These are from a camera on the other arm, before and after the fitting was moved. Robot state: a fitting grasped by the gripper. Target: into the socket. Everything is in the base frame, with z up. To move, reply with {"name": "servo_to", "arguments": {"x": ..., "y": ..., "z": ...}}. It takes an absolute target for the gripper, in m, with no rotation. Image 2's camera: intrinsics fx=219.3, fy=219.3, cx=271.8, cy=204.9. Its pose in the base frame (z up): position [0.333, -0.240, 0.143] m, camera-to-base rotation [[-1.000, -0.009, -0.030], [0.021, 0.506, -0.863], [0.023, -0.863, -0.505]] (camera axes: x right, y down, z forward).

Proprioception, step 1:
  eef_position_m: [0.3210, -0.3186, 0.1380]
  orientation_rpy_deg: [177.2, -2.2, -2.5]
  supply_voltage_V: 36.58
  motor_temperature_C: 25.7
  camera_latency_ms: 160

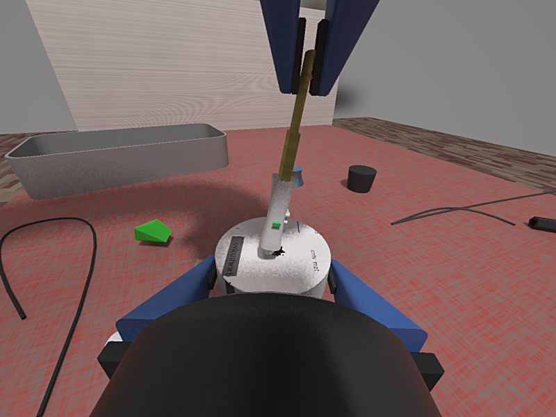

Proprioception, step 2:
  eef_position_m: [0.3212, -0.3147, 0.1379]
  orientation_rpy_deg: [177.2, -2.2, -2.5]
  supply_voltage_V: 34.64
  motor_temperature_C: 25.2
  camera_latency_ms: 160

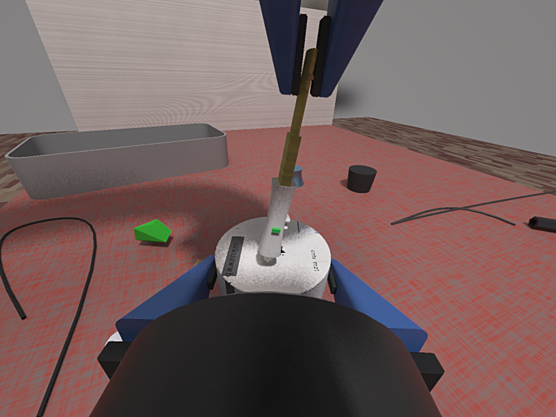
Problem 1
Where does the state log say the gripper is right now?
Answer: [0.3212, -0.3147, 0.1379]

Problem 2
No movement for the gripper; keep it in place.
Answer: {"name": "servo_to", "arguments": {"x": 0.3212, "y": -0.3147, "z": 0.1379}}

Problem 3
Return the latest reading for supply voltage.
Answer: 34.64 V
